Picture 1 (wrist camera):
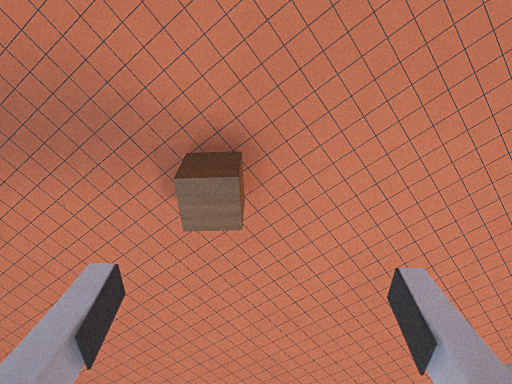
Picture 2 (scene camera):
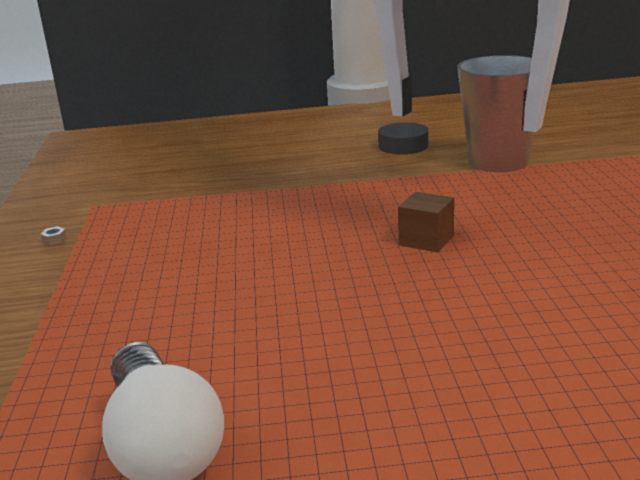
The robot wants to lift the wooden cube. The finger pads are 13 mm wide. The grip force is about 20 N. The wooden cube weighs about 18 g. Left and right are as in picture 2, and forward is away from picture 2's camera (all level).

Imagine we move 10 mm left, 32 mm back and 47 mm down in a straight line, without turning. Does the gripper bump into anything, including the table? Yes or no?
No
